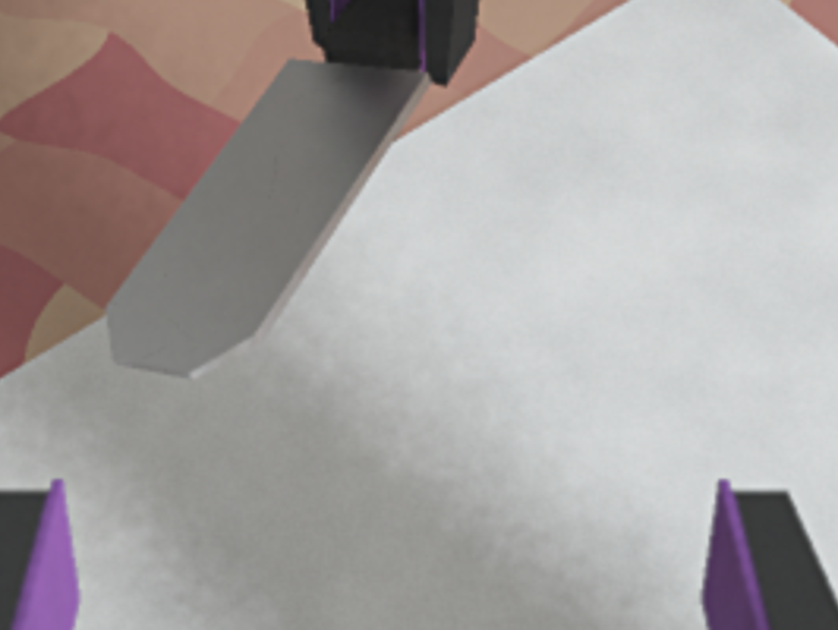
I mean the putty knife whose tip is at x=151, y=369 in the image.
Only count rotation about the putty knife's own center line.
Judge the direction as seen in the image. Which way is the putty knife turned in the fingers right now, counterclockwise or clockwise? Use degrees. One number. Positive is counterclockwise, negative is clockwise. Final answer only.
+13
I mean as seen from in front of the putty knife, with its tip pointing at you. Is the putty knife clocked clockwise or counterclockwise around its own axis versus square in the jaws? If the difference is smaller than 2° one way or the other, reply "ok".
counterclockwise
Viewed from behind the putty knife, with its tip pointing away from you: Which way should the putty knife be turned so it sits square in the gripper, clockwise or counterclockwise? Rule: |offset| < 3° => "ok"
counterclockwise
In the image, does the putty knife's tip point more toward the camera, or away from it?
toward
